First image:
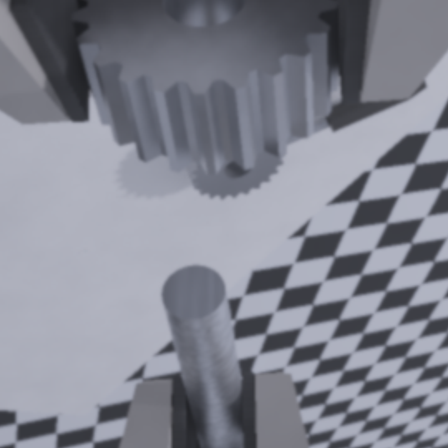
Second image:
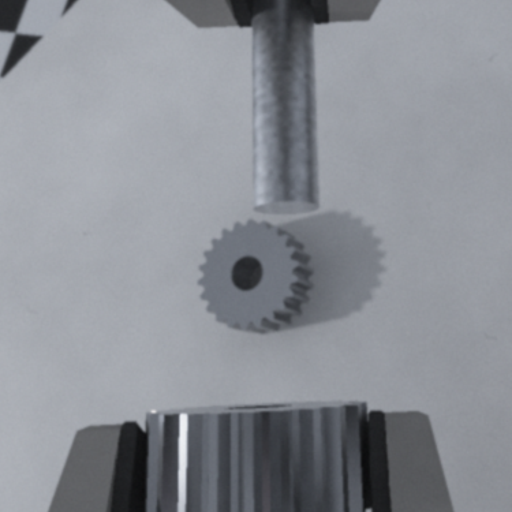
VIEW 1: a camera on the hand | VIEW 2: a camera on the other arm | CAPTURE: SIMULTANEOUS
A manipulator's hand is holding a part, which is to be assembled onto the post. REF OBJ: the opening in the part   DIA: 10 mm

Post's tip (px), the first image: (193, 291)
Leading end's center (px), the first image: (216, 80)
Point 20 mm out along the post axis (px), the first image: (174, 204)
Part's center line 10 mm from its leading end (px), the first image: (207, 21)
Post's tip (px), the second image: (286, 208)
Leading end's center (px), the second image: (258, 407)
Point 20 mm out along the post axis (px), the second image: (289, 361)
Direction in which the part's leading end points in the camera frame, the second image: [-0.04, -0.95, 0.31]
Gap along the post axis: 26 mm
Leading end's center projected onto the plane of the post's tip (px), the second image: (257, 228)
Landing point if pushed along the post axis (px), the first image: (233, 203)

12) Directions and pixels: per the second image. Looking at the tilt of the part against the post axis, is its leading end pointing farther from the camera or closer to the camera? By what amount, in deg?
0°

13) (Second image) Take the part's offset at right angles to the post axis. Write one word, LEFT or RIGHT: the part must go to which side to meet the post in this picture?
RIGHT

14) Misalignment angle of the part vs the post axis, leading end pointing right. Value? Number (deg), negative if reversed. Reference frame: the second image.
0

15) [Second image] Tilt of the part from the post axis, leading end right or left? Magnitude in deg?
0°

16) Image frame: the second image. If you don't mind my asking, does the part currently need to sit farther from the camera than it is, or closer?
closer

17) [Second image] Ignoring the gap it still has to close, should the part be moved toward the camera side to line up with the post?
Yes
